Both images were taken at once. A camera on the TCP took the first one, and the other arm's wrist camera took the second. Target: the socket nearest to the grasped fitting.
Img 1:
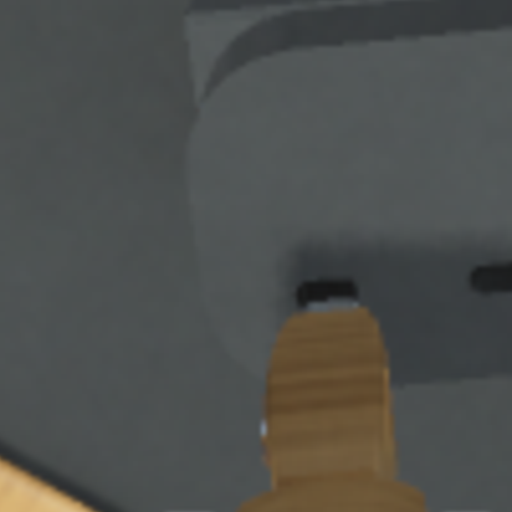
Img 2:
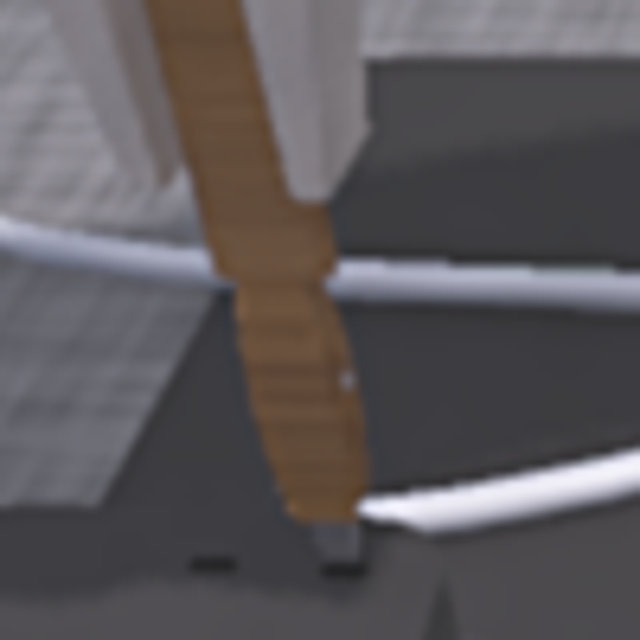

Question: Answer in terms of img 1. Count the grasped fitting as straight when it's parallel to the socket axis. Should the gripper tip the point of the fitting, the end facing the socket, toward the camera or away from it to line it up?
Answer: Away from it
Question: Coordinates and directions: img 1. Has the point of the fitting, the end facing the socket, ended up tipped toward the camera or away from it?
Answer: Toward the camera
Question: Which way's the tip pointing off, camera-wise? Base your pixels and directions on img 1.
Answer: Toward the camera.
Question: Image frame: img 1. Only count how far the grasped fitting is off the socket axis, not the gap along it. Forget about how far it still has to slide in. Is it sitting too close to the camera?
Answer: No
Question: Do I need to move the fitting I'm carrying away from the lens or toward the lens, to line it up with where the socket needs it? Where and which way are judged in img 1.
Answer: I need to move it toward the lens.
